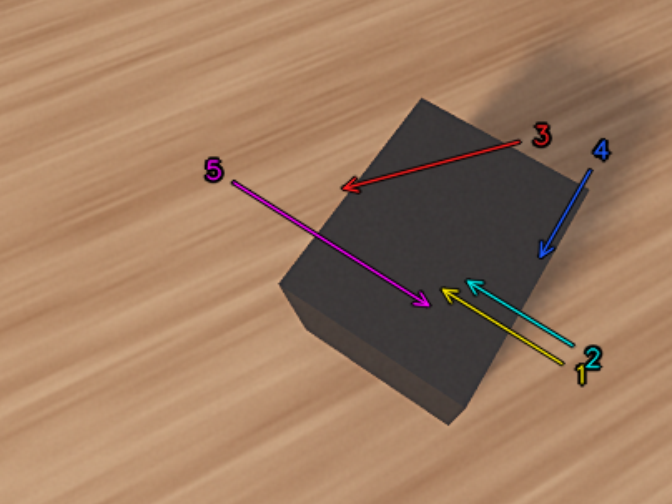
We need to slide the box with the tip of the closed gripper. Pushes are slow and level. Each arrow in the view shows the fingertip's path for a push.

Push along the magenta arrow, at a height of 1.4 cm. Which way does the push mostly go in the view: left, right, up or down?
right

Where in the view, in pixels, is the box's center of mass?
(435, 265)

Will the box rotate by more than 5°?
Yes
